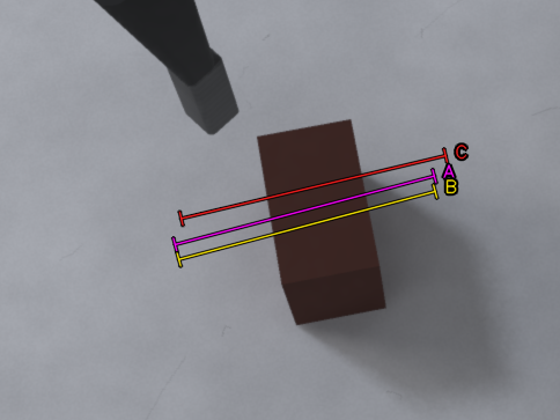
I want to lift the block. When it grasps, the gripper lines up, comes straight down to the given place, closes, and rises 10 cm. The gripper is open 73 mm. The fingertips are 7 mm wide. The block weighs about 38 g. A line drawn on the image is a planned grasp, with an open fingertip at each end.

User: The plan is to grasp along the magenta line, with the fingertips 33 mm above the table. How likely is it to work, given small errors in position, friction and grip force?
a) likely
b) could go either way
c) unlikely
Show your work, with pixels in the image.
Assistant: Open fingertips: (175, 244) and (434, 176)
Way in: clear.
The fingers overlap it by 3 mm from their tips.
Width at the pads: 27 mm
Once gripped, the pads press on it head-on.
Weight: about 38 g
Center of mass: (323, 224), 1 mm horizontally from the middle of where it's gripped
The pads can hold that.
Answer: a
